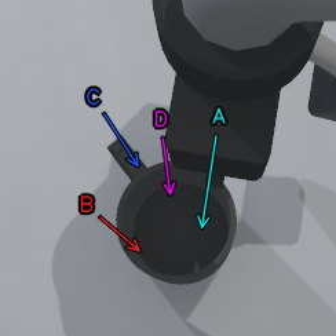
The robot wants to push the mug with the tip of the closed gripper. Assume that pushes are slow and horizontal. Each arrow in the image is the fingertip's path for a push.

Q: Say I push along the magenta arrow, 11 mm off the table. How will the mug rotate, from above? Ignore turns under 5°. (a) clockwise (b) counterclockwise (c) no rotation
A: c
